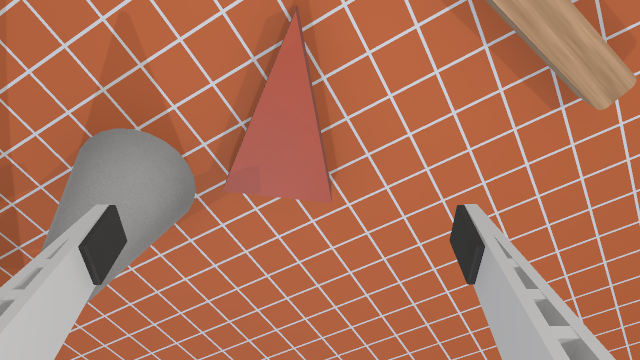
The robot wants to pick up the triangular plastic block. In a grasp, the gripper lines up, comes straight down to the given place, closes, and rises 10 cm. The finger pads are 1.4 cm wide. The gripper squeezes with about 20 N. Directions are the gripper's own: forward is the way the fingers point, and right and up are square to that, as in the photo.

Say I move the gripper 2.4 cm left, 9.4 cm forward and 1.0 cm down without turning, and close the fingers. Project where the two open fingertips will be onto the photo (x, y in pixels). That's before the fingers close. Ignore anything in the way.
[155, 126] and [352, 126]

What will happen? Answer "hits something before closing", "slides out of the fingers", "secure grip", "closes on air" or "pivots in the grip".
secure grip

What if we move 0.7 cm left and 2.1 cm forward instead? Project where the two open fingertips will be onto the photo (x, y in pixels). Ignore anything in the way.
[128, 185] and [417, 185]

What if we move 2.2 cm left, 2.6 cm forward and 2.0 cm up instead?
[71, 127] and [375, 127]

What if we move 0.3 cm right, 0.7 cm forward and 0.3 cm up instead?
[138, 200] and [457, 200]

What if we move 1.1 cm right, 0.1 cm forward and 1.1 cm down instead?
[165, 248] and [479, 248]

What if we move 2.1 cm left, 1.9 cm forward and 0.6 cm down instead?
[91, 202] and [377, 202]

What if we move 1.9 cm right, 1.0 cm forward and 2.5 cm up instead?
[177, 136] and [521, 136]

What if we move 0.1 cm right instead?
[126, 223] and [456, 222]

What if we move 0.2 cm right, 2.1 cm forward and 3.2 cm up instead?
[131, 100] and [459, 100]
